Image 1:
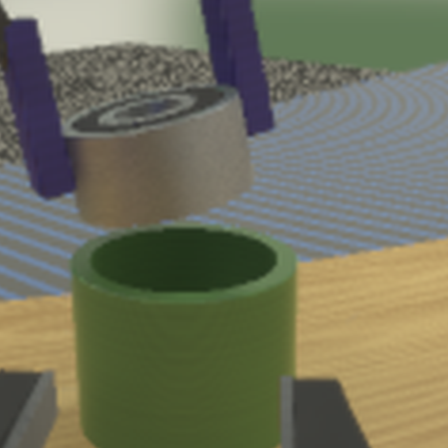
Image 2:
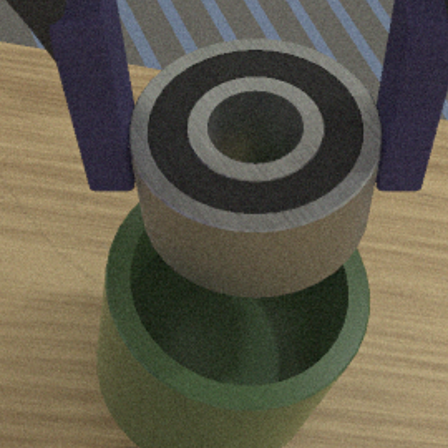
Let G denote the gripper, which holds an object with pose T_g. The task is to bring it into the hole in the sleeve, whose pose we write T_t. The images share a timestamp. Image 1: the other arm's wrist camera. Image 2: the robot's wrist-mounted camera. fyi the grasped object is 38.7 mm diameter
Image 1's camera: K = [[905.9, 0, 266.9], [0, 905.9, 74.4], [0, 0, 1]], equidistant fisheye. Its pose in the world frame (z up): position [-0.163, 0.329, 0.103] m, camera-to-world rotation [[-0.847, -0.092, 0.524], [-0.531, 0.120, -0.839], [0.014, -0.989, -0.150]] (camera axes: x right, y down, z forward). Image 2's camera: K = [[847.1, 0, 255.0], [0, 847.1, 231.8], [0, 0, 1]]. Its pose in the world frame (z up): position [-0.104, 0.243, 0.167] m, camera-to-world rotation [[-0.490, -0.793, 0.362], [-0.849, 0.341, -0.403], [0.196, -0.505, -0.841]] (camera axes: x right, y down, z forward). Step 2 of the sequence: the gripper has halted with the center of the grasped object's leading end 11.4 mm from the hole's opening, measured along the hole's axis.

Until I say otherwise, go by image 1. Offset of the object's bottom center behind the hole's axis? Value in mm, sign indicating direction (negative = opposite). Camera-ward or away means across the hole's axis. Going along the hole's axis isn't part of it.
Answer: 9
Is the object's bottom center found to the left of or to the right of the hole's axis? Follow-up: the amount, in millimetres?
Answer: 4 mm left
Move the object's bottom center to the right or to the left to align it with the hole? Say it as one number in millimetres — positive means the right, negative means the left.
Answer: 4
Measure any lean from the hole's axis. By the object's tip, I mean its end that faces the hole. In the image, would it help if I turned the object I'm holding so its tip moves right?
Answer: No
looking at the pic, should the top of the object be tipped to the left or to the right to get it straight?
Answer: right
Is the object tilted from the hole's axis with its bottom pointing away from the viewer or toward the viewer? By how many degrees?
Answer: 1° away
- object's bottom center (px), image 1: [166, 192]
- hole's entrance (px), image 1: [183, 257]
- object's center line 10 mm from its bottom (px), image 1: [156, 147]
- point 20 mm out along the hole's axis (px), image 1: [182, 163]
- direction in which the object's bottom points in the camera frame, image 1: [0.19, 0.96, 0.19]
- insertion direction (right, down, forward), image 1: [-0.01, 0.99, 0.15]
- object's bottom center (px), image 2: [255, 198]
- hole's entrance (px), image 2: [241, 280]
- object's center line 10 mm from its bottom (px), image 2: [255, 161]
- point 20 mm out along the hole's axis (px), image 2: [265, 221]
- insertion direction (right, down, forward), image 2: [-0.20, 0.50, 0.84]
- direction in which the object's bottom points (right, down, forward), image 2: [0.00, 0.56, 0.83]
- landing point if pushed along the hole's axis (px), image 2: [243, 232]
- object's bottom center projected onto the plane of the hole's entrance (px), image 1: [167, 243]
